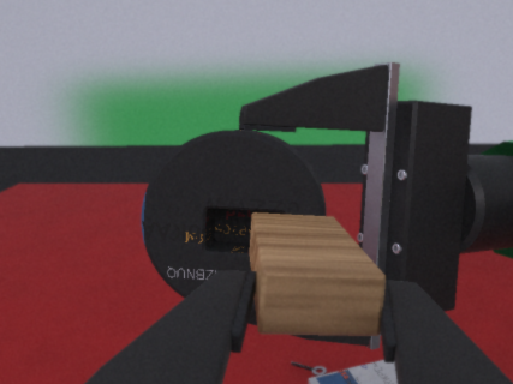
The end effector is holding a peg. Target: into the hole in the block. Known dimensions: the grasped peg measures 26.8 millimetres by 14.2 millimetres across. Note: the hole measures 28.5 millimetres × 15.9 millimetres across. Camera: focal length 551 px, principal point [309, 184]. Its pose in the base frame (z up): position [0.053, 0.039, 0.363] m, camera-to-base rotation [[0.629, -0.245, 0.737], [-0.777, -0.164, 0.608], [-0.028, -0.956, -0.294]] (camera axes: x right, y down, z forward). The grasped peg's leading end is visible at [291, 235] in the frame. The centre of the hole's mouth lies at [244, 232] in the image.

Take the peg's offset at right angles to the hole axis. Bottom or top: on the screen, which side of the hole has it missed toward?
top
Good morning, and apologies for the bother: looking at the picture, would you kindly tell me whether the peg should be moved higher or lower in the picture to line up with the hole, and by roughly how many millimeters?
Lower, by 2.7 mm
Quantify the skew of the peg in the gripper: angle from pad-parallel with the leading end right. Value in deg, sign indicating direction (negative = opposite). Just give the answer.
-9.7
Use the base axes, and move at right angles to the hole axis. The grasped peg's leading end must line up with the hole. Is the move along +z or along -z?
-z
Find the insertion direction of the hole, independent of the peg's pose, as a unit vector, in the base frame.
[0.78, 0.60, -0.19]
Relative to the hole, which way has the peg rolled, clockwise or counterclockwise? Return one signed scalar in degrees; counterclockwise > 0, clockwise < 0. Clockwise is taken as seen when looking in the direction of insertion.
-1.3
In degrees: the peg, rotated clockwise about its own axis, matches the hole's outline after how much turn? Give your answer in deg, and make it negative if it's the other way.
-1.3
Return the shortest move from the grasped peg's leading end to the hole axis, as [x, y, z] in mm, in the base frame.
[-11.6, 14.3, -2.2]
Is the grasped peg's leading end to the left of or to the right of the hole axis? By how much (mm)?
18.4 mm right
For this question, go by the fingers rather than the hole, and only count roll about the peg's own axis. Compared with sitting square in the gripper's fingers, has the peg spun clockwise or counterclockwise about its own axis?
clockwise
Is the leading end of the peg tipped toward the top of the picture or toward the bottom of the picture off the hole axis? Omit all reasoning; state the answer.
up
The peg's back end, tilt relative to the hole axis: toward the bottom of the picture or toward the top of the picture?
down
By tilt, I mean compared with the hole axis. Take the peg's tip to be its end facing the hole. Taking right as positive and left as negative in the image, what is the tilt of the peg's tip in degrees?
-9.6°
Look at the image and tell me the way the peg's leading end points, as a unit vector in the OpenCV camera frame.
[-0.14, -0.15, 0.98]
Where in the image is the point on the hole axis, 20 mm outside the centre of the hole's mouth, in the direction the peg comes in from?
[235, 243]
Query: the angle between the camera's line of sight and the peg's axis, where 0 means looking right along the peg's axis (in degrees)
15.0
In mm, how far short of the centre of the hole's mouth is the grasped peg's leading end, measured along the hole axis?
Can't tell exactly when looking along the axis: probably 12 to 33 mm. A side view would settle it.
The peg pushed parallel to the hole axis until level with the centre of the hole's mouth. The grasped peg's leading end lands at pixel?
[295, 225]
